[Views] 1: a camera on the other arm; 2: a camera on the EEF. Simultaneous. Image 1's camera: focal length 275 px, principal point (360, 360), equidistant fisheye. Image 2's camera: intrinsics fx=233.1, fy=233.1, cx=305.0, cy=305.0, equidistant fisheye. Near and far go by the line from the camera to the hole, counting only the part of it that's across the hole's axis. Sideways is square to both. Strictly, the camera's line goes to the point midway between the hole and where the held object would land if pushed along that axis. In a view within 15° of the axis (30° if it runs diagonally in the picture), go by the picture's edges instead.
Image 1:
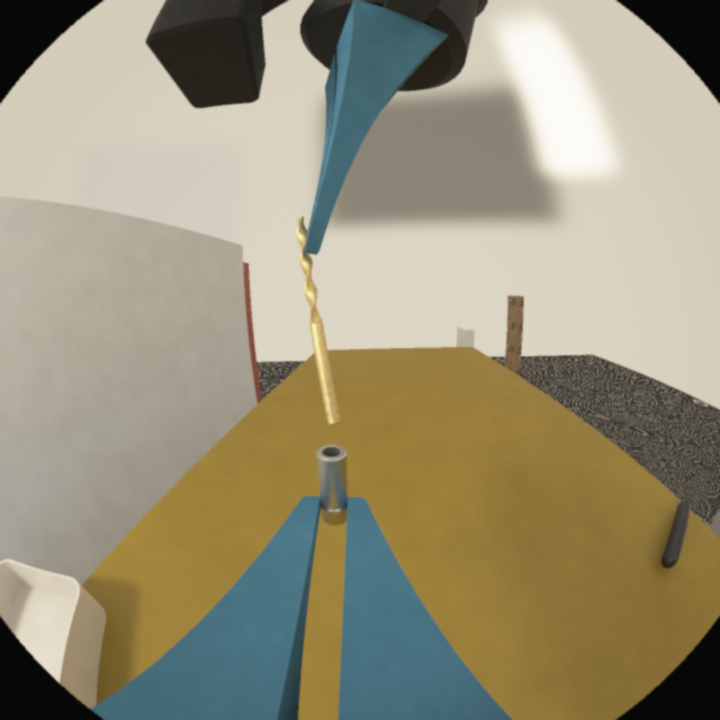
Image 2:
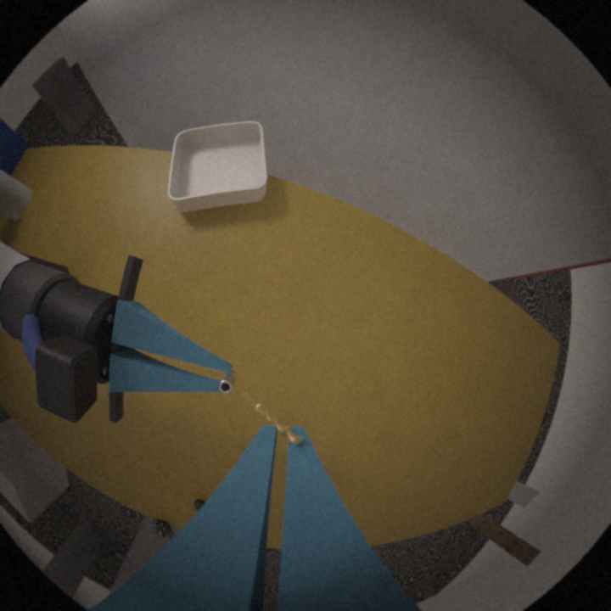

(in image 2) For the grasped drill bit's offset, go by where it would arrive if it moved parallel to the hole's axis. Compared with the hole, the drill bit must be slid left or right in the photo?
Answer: Left

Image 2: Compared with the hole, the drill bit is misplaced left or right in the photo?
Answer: Right

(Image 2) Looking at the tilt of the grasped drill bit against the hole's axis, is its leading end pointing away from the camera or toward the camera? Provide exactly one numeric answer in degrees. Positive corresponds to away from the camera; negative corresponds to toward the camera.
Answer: 13.5

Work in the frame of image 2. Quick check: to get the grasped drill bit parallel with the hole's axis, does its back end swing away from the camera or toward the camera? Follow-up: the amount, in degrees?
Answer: Away, 13.5°

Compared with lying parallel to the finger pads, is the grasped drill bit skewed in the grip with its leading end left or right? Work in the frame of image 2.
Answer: Left

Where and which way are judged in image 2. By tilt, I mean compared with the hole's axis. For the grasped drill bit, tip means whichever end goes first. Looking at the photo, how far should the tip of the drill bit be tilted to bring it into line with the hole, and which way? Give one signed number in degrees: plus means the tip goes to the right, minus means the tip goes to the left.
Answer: 14.3°

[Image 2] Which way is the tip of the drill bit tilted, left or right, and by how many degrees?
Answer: Left, 14.3 degrees
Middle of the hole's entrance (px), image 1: (331, 451)
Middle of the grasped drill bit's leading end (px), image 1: (334, 423)
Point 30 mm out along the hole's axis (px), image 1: (327, 328)
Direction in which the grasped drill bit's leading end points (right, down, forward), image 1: [0.18, 0.98, -0.05]
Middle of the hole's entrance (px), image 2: (225, 387)
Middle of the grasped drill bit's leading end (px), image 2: (244, 393)
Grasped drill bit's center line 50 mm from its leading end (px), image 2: (280, 425)
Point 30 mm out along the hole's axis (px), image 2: (214, 410)
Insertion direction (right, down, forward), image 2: [-0.17, 0.01, 0.99]
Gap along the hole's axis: 2.5 mm
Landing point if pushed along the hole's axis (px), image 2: (244, 392)
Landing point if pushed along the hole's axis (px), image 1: (334, 431)
